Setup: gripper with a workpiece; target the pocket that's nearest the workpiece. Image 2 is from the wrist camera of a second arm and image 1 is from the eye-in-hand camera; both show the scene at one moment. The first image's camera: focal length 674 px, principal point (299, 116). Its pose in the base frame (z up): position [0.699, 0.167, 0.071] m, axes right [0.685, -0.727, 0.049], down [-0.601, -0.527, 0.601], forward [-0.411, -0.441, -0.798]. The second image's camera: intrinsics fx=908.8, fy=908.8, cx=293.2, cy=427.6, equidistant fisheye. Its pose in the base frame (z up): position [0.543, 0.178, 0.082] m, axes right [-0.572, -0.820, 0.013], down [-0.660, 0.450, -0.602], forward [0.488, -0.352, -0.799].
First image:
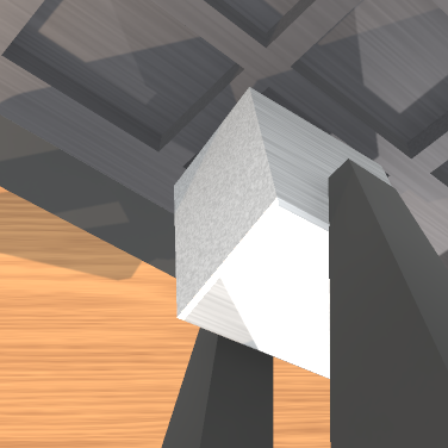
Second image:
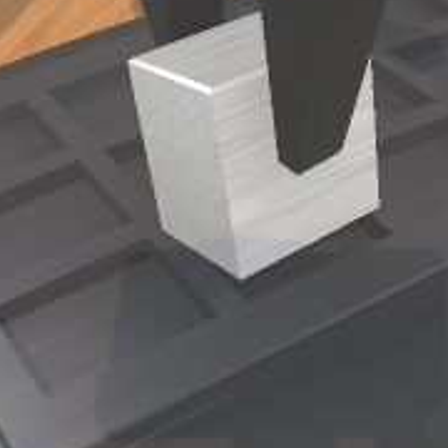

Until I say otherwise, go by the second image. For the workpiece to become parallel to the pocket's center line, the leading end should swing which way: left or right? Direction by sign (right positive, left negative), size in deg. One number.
-6

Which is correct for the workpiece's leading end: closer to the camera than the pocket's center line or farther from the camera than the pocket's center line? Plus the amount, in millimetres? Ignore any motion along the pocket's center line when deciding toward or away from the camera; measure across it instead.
Closer, 1 mm

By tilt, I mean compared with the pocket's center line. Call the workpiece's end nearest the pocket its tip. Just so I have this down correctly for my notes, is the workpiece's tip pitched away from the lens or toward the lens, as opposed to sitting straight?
Toward

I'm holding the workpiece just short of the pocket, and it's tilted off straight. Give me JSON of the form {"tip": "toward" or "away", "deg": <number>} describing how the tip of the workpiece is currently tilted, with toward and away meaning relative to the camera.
{"tip": "toward", "deg": 9}

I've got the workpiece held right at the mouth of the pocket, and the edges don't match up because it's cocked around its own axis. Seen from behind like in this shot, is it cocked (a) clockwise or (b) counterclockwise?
b
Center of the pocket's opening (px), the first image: (287, 171)
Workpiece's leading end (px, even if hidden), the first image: (279, 173)
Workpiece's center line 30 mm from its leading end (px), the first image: (311, 292)
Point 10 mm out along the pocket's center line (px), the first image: (289, 210)
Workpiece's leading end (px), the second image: (270, 220)
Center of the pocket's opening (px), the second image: (283, 228)
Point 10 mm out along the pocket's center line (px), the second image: (284, 182)
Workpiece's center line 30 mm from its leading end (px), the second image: (248, 56)
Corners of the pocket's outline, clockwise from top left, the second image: (174, 225), (315, 166), (393, 233), (246, 302)
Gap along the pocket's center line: 3 mm
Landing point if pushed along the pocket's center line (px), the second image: (270, 232)
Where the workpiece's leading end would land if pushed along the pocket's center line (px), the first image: (279, 163)

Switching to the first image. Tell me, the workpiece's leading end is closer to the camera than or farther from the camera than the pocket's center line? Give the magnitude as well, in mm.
Closer, 2 mm

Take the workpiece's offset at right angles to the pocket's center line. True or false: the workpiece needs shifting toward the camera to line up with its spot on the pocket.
False

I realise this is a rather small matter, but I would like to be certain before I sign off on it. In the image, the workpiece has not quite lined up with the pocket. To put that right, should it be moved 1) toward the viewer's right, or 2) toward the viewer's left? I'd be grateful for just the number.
1

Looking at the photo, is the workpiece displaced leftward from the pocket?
Yes
